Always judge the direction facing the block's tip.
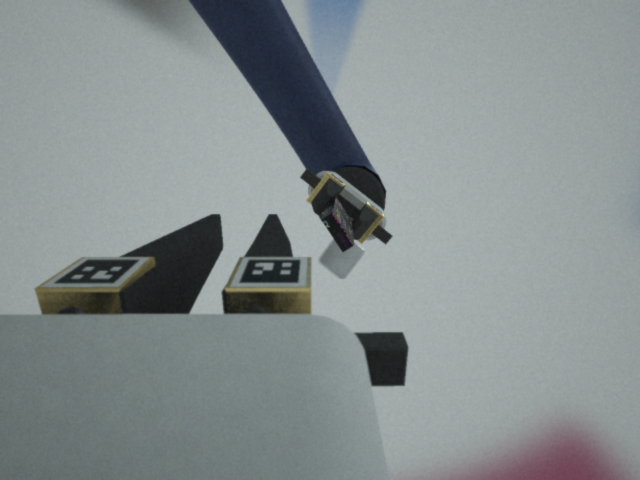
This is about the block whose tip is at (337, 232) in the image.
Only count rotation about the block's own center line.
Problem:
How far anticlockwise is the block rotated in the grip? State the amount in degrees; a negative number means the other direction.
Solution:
-20
